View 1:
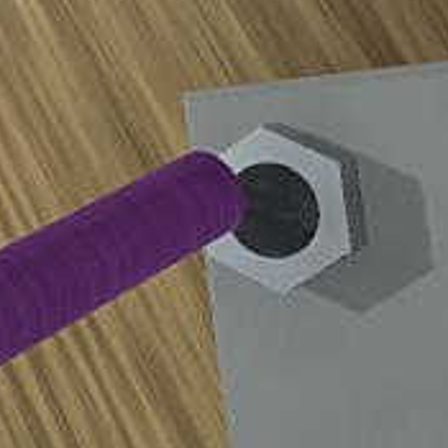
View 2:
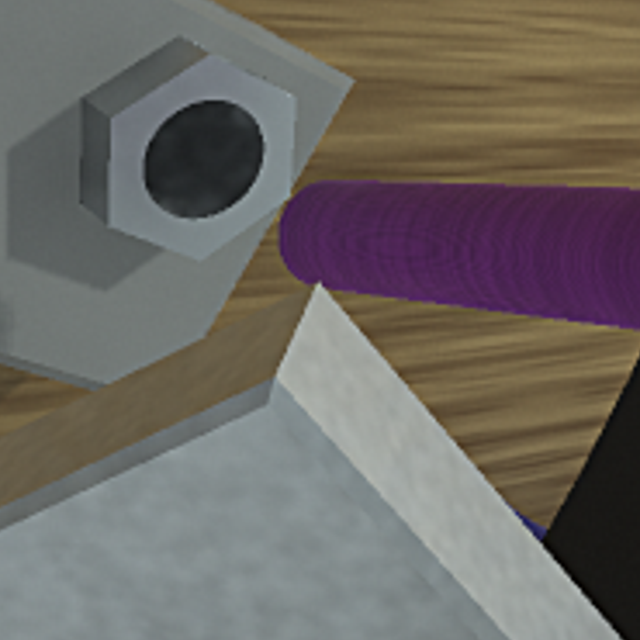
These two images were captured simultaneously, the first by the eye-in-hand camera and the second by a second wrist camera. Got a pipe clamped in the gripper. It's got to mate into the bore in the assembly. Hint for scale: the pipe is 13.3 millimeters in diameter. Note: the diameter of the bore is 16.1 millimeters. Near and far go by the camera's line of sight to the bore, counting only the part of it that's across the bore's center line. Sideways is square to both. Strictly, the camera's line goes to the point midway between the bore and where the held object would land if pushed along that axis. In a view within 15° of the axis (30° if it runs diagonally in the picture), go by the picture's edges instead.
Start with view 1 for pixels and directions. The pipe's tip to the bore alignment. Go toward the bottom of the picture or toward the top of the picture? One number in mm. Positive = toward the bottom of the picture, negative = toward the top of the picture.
5.7
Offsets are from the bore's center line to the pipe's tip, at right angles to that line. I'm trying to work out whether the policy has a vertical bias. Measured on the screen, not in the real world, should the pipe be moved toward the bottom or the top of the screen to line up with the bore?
Bottom
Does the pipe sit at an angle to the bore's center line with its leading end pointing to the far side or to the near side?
Near side
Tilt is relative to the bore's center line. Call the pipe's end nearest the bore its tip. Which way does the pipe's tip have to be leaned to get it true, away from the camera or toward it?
Away
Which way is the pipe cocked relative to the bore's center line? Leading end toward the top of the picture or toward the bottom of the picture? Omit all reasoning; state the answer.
Up
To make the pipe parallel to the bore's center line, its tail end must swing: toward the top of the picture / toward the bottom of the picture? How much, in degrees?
Up, 8°
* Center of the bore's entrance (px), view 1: [270, 210]
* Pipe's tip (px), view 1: [208, 192]
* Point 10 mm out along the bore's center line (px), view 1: [246, 218]
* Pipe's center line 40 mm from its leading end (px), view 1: [23, 293]
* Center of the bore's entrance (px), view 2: [205, 159]
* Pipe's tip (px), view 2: [329, 234]
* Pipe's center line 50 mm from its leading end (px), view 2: [563, 252]
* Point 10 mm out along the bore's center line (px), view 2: [243, 186]
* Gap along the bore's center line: 22.0 mm
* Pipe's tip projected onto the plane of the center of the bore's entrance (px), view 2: [242, 173]
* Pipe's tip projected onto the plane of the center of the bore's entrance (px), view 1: [263, 175]
